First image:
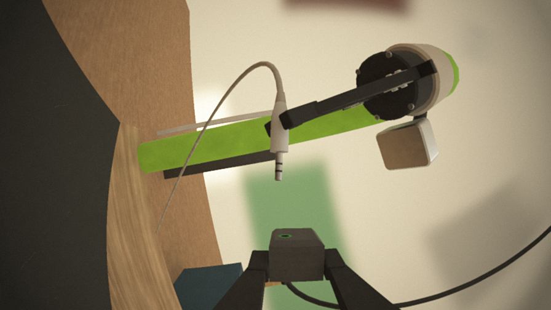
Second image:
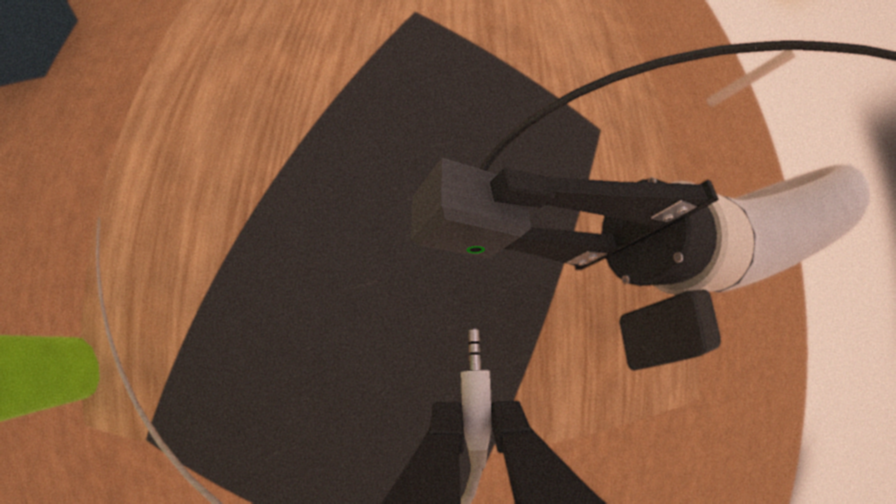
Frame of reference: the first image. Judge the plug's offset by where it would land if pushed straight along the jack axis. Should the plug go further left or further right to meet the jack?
right
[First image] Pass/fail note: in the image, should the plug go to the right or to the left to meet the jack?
To the right
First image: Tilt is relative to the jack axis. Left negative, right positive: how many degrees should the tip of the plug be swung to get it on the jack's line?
2°
